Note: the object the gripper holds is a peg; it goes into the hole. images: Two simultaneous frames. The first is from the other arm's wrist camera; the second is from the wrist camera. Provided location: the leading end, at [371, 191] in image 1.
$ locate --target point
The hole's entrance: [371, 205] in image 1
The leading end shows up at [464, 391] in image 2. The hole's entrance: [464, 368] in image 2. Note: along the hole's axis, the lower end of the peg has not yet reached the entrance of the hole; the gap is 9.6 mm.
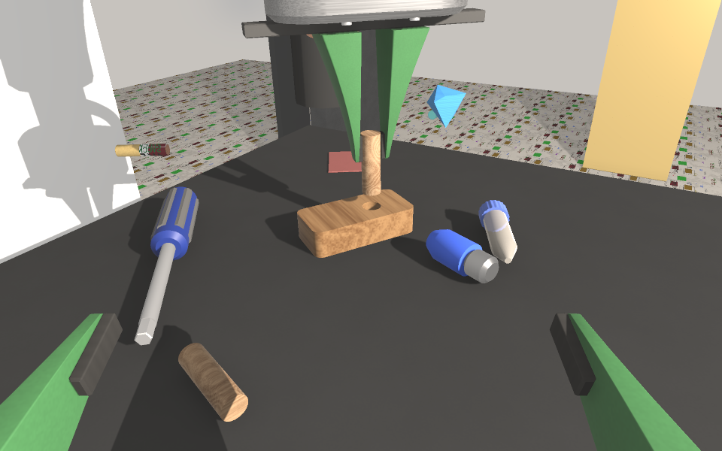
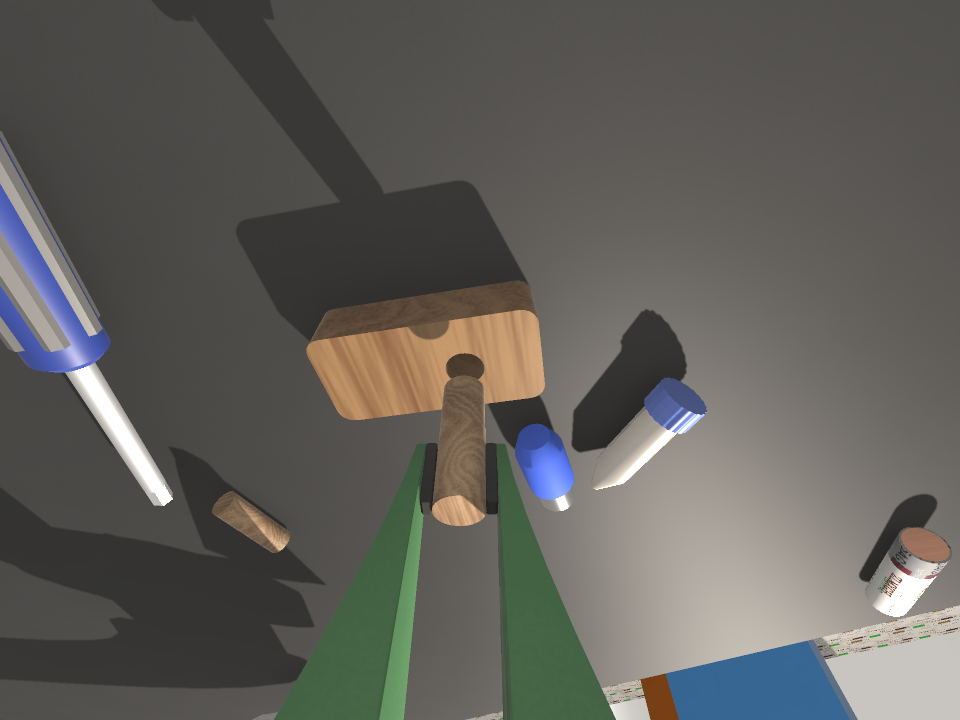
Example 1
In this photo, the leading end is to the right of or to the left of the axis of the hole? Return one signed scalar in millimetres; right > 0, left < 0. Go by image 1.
0
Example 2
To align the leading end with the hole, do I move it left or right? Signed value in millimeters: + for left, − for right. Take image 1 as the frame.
0
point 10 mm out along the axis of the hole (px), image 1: [371, 191]
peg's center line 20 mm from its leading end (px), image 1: [370, 160]
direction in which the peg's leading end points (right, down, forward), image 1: [0.03, 0.88, 0.47]
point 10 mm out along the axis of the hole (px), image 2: [464, 391]
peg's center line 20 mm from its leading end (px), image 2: [461, 448]
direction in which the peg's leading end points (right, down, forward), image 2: [0.00, -0.62, 0.79]
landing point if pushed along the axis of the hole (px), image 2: [465, 368]
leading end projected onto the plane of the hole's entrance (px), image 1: [371, 205]
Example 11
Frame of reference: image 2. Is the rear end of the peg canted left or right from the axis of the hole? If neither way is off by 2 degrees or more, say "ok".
ok
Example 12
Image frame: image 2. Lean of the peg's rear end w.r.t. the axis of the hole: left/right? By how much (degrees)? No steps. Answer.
0 degrees
